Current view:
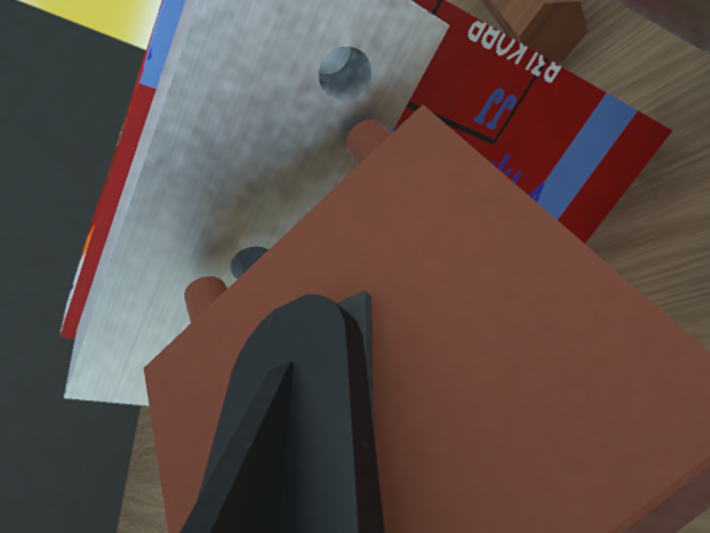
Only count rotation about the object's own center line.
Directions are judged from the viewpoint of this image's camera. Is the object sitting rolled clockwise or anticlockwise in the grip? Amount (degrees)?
0 deg
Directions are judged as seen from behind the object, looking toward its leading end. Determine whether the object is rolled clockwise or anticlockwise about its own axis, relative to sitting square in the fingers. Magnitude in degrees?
0 deg
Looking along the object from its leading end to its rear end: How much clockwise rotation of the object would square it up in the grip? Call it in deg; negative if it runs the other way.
0
